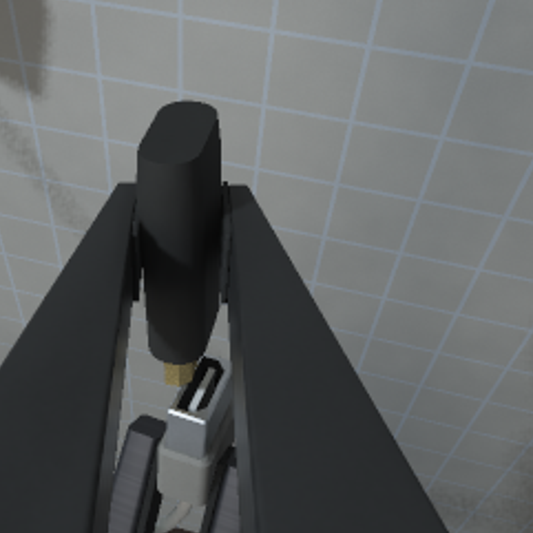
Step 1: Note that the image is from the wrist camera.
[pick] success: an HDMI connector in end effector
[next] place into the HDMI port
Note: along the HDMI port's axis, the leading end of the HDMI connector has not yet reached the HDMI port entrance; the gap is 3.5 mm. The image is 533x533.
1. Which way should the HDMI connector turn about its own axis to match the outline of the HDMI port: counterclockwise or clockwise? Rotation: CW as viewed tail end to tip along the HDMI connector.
Clockwise
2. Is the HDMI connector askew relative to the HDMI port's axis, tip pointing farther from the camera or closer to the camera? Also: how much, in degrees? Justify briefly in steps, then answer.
Tip at (186, 360)
30 mm back along its center line: (182, 233)
If it were straight, that would be at (194, 229)
The difference has a component of 3.9 px closer to the camera
At about 3.52 px/mm, that's 3.9 / 3.52 = 1.1 mm
Its tail end leans asin(1.1 / 30) = 2° that way, so its tip points farther from the camera
Answer: Farther, 2 deg
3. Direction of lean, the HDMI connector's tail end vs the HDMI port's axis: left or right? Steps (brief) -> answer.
Tip at (186, 360)
30 mm back along its center line: (182, 233)
If it were straight, that would be at (194, 229)
The difference has a component of 11.3 px left
At about 6.1 px/mm, that's 11.3 / 6.1 = 1.9 mm
Its tail end leans asin(1.9 / 30) = 4° that way, so its tip points right
Answer: Left
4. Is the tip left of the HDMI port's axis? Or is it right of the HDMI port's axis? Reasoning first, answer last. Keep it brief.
Tip at (186, 360), HDMI port at (202, 384)
Gap along the axis ≈ 3.5 mm
Pushed straight in, it lands at (186, 373)
Its miss has a component of 17.6 px left
Scale that way ≈ 5.26 px/mm
Offset = 17.6 / 5.26 = 3.3 mm
Answer: Left
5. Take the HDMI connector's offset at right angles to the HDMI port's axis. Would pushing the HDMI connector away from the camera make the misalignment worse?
Yes
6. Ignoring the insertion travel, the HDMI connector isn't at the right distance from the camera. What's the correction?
Bring it closer to the camera.
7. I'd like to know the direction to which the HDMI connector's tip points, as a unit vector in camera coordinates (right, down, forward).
[0.04, 0.75, 0.65]
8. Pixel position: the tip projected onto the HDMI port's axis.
(203, 371)
